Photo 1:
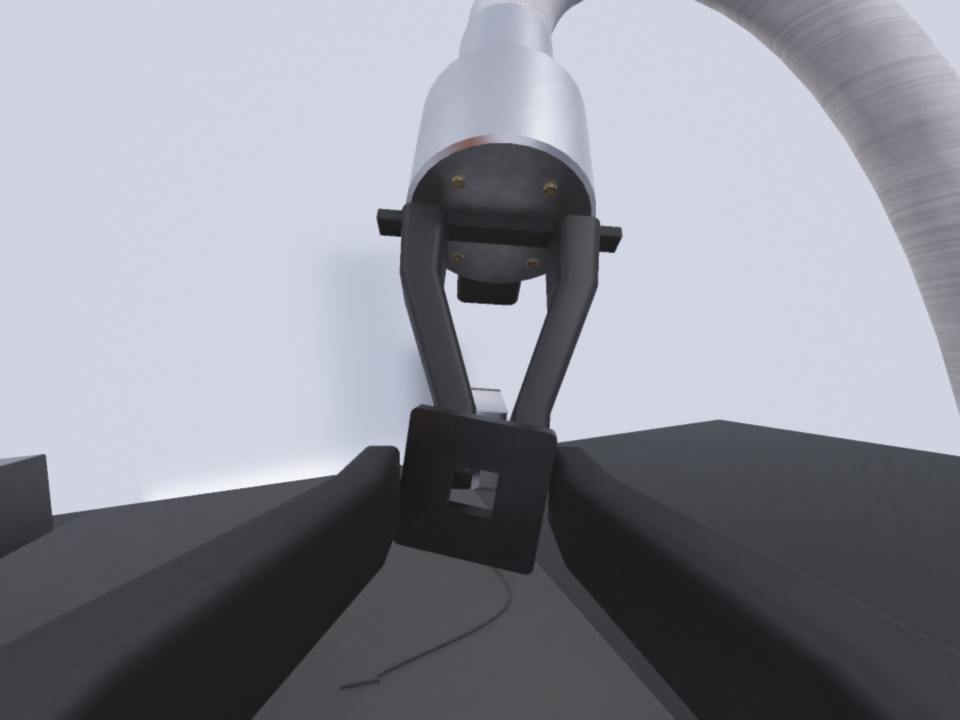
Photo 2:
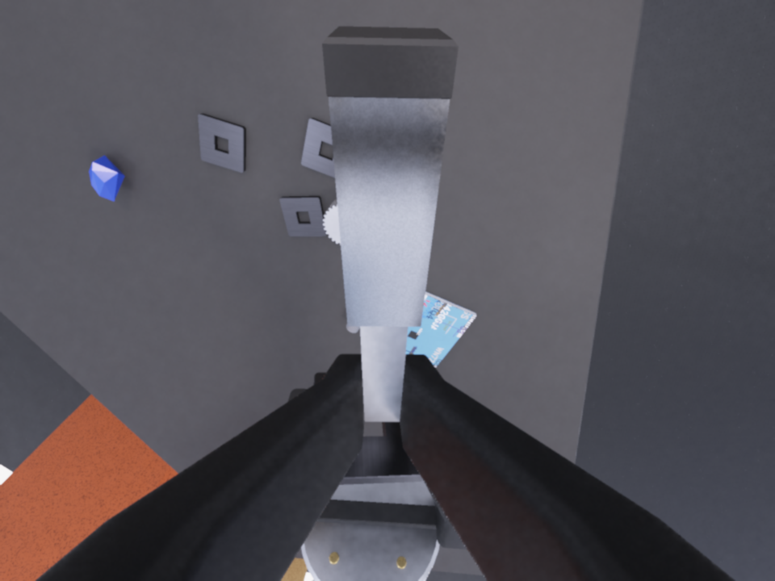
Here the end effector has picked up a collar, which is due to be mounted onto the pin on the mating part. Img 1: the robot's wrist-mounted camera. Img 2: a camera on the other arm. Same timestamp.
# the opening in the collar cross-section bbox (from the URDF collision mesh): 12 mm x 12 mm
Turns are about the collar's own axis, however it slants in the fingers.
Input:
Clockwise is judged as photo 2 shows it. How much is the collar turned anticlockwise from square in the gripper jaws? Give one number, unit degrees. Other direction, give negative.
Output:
9

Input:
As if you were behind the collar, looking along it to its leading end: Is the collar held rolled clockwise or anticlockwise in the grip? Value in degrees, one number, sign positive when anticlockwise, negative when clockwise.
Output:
-9

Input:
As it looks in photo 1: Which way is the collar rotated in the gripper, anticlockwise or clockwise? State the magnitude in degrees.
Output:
Clockwise, 9 deg

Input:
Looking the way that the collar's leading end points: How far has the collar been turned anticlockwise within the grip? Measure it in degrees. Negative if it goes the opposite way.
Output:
-9
